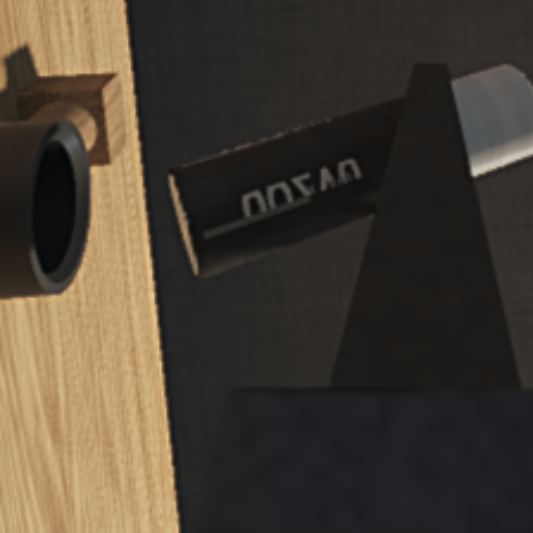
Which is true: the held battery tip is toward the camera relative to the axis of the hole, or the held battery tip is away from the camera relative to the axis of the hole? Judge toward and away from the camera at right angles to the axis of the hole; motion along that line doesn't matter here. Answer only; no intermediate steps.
away

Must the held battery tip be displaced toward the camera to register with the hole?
yes

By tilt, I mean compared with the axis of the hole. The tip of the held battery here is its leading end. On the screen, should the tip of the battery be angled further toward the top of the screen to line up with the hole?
Yes

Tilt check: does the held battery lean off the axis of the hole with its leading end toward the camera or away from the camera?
toward

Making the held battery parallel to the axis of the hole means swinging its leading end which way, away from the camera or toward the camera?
away

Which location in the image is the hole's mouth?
(63, 204)

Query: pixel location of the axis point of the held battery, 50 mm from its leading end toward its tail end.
(452, 131)

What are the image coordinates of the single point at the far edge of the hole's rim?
(85, 204)

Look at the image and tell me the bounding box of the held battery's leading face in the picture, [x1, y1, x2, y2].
[167, 169, 198, 280]

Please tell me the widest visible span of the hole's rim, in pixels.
134 px

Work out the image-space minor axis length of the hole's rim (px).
48 px

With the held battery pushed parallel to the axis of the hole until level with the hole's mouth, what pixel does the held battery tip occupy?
(67, 232)

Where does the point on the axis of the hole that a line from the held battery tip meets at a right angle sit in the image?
(180, 196)
